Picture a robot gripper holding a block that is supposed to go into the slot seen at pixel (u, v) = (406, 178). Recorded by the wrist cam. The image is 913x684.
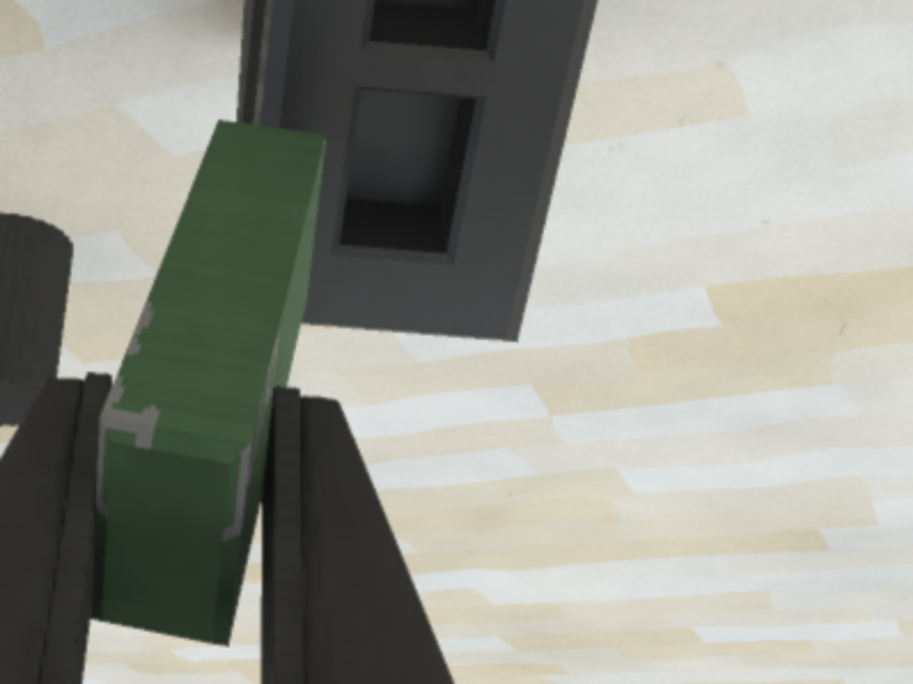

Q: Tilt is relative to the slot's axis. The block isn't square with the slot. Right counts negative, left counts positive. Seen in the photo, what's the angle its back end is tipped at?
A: 8°
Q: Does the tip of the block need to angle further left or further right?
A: Further left
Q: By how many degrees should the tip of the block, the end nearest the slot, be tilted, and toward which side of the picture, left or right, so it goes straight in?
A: 8° to the left
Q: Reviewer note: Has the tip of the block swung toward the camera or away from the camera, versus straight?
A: The tip has swung 7° away from the camera.
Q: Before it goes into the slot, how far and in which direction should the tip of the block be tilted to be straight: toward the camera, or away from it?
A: 7° toward the camera
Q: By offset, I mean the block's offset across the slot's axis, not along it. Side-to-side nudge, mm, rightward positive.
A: 11.0 mm
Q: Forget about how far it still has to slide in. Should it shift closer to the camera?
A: No
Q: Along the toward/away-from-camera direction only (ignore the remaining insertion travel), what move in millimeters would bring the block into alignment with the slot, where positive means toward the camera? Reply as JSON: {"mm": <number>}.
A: {"mm": -2.8}
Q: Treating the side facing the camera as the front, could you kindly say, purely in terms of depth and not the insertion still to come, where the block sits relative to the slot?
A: In front of it
